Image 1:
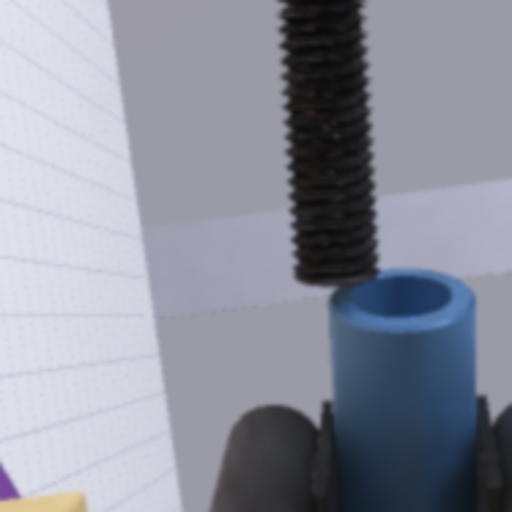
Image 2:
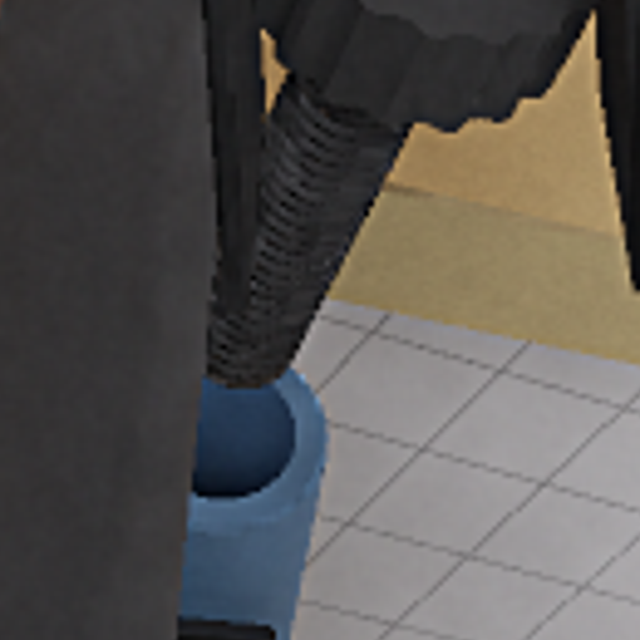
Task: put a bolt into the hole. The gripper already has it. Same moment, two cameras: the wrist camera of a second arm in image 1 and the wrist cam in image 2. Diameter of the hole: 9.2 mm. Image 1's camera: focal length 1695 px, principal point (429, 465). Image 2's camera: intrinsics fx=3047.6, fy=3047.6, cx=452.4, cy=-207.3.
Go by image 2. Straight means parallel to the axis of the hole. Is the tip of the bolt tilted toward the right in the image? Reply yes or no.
no
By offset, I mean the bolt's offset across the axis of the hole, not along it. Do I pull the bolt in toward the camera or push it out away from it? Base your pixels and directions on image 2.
Pull it in toward the camera, 5.7 mm.
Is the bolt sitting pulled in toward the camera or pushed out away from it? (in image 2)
Pushed out away from the camera, 5.7 mm.
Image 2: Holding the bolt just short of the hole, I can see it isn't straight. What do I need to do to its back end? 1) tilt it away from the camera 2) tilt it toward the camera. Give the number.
2
